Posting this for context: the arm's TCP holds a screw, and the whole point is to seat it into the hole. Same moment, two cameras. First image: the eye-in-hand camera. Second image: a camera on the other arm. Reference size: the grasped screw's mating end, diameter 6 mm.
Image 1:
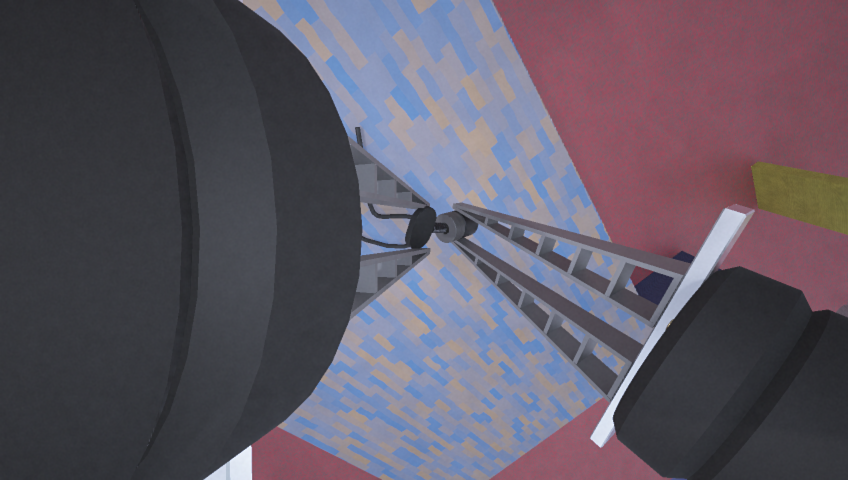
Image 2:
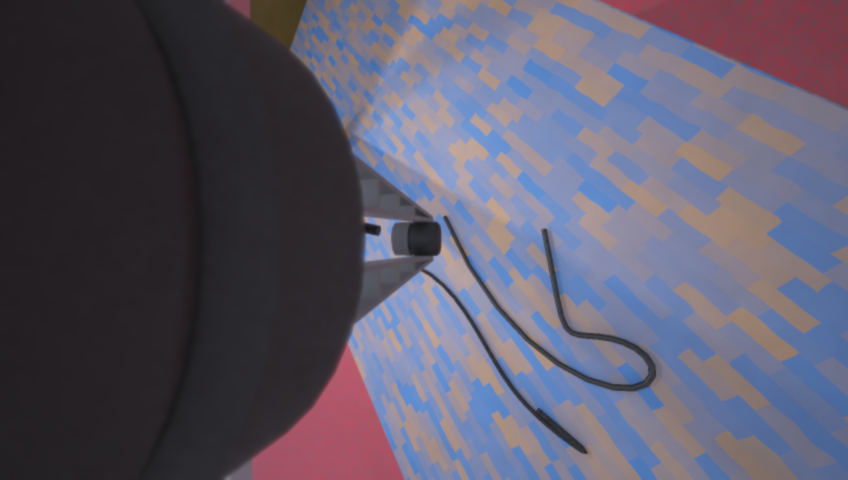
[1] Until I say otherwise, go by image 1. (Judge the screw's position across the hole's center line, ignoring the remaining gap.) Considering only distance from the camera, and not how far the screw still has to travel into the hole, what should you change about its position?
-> Move it farther from the camera

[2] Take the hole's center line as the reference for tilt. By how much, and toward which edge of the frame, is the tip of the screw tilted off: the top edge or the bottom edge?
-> 10° toward the bottom edge

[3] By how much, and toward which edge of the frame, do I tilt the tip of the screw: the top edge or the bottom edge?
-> 10° toward the top edge

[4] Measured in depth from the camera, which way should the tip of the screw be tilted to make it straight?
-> Toward the camera

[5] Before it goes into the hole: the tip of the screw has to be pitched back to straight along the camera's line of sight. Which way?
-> Toward the lens
